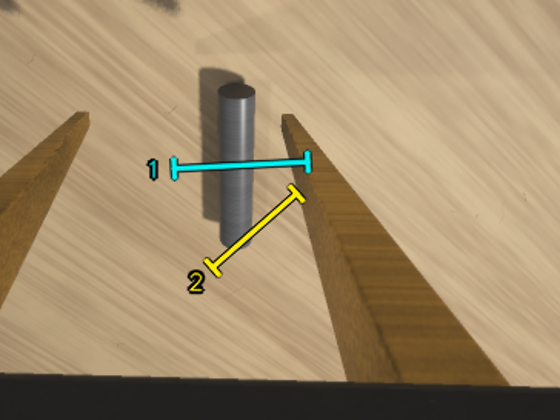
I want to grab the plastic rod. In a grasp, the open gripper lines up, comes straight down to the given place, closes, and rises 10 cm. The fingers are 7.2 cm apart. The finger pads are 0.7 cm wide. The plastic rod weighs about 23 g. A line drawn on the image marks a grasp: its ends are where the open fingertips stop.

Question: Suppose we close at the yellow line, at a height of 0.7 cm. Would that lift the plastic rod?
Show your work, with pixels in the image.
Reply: Open fingertips: [212, 267] and [296, 193]
Way in: clear.
The fingers overlap it by 1.1 cm from their tips.
They only catch its edge, so the first finger pushes it aside.
Answer: No
